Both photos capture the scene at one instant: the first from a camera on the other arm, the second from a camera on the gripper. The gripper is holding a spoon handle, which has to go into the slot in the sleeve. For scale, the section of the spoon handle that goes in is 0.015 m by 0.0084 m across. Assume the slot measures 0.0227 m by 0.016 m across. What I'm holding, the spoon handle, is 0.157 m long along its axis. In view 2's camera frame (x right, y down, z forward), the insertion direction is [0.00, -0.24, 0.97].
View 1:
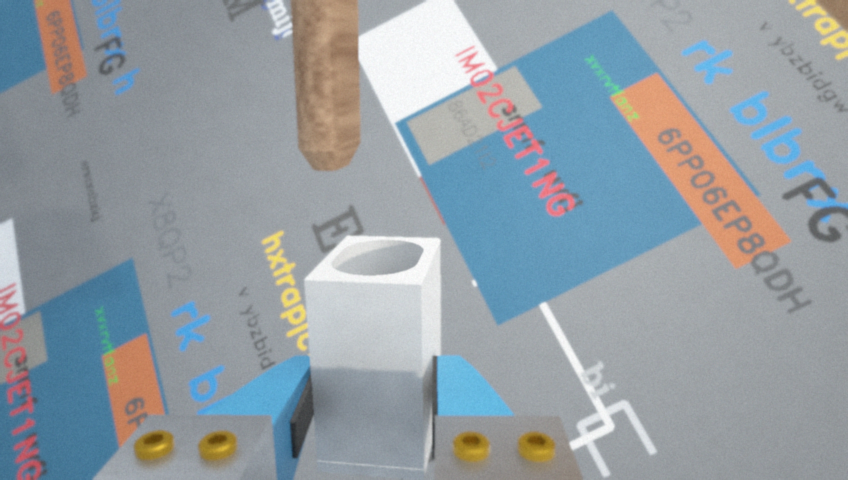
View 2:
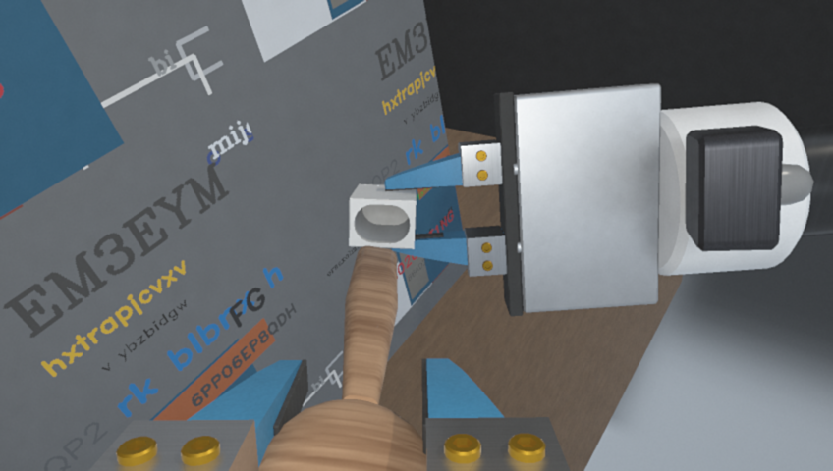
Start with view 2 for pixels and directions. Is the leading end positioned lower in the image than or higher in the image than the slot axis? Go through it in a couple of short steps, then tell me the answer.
Leading end at [377, 255], slot at [382, 224]
Gap along the axis ≈ 16.8 mm
Pushed straight in, it lands at [380, 244]
Its miss has a component of 20.3 px down in the image
Scale that way ≈ 2.38 px/mm
Offset = 20.3 / 2.38 = 8.5 mm
=> lower
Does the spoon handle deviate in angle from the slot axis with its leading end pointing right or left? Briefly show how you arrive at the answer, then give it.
Leading end at [377, 255]
50 mm back along its center line: [372, 295]
If it were straight, that would be at [365, 300]
The difference has a component of 7.4 px right
At about 3.37 px/mm, that's 7.4 / 3.37 = 2.2 mm
Its back end leans asin(2.2 / 50) = 3° that way, so its leading end points left
=> left
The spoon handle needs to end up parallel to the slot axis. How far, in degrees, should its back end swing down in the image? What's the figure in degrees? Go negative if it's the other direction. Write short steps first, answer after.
Leading end at [377, 255]
50 mm back along its center line: [372, 295]
If it were straight, that would be at [365, 300]
The difference has a component of 4.9 px up in the image
At about 3.18 px/mm, that's 4.9 / 3.18 = 1.5 mm
Its back end leans asin(1.5 / 50) = 2° that way, so its leading end points down in the image
=> +2
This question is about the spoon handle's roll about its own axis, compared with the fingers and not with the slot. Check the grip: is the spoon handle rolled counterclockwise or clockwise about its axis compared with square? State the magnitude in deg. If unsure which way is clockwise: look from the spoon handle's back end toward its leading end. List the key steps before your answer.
Across its leading end, its midline runs from [365, 253] to [388, 257]
Square in the fingers, that would run from [365, 255] to [388, 255]
So it's rolled about 11° clockwise
=> clockwise, 11°
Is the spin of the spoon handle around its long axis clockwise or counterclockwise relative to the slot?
clockwise
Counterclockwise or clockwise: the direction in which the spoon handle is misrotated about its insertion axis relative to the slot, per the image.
clockwise
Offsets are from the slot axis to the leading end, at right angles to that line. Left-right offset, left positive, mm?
0.9 mm
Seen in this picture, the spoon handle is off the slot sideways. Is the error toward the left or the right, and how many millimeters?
Toward the left, 0.9 mm
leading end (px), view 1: [331, 166]
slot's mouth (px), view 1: [379, 255]
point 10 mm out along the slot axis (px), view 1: [377, 203]
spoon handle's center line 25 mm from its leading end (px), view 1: [326, 21]
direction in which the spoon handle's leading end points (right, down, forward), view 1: [-0.02, 0.95, 0.32]
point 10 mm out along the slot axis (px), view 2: [380, 229]
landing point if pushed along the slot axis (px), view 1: [335, 253]
